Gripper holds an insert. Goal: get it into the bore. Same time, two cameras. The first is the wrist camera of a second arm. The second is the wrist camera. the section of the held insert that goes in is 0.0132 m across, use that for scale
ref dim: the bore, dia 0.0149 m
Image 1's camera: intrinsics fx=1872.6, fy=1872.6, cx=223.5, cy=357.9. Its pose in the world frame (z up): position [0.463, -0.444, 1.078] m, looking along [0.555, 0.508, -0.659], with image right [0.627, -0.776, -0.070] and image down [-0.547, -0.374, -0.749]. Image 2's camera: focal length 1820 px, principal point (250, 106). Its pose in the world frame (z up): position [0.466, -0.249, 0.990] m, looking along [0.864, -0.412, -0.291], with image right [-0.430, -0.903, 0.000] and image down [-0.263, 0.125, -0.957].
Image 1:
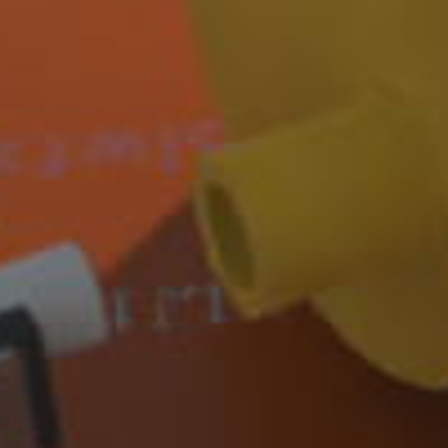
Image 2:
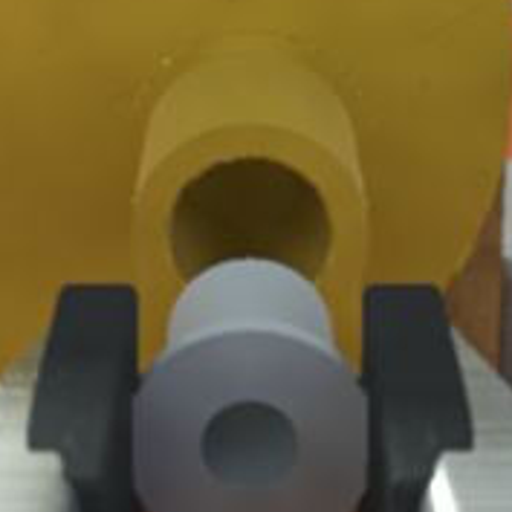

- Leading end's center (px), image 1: (86, 292)
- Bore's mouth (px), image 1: (226, 237)
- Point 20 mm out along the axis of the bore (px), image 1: (84, 287)
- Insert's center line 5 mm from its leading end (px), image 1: (49, 305)
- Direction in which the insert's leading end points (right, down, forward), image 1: [0.90, -0.33, 0.28]
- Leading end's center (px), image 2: (250, 335)
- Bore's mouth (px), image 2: (249, 237)
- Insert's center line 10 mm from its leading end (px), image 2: (250, 389)
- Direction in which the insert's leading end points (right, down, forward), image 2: [0.00, -0.29, 0.96]
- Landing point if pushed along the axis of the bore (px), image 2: (249, 245)
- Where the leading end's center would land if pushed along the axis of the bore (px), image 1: (227, 242)

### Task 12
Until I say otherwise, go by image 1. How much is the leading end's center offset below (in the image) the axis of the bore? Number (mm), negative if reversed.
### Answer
1

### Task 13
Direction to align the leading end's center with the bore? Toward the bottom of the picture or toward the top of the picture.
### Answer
Up

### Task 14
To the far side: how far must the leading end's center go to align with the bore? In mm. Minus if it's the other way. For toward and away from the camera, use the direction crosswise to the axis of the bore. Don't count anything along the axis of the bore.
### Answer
-1

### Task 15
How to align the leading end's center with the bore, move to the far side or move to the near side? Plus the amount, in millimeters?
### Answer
1 mm to the near side
